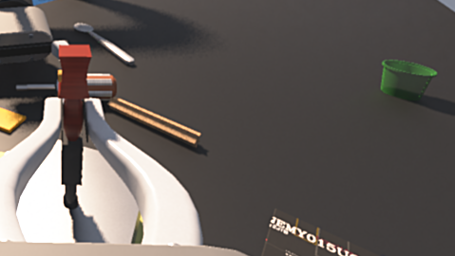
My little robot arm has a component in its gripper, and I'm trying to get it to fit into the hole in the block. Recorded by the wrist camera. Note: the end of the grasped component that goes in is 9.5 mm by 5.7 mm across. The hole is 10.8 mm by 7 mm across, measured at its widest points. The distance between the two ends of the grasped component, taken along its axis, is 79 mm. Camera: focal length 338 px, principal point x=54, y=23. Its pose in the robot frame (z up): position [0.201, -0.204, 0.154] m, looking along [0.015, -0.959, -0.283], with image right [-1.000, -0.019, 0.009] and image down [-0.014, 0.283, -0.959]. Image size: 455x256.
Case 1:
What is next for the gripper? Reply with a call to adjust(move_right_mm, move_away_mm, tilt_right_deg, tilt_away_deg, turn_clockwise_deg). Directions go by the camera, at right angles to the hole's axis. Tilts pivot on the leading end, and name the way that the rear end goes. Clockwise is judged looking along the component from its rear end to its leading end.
adjust(0.2, 0.2, 0, 0, 0)

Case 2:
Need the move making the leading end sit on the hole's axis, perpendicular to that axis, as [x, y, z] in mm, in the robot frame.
[-0.2, -0.2, 0.0]

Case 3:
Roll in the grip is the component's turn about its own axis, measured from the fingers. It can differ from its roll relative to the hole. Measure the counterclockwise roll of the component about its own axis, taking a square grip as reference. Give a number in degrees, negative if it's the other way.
0

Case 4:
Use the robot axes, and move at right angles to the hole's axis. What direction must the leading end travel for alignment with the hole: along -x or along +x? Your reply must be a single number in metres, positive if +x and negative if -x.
-0.0002

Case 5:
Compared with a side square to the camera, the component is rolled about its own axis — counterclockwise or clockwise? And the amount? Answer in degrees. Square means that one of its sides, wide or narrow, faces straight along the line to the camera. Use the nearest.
3° counterclockwise

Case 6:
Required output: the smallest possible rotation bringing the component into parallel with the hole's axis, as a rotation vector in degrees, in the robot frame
[0, 0, 0]

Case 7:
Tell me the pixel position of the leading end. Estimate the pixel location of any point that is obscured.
x=70, y=200

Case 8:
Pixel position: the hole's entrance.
x=70, y=200

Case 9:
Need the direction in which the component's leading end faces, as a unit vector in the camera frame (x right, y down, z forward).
[-0.01, 0.96, 0.29]

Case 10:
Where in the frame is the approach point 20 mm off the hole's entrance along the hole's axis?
x=71, y=166

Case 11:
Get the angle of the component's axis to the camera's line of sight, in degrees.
46

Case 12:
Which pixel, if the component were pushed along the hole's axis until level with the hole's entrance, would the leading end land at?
x=70, y=200

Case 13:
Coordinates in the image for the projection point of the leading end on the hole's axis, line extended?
x=70, y=199

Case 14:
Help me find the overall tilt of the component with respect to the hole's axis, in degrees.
0
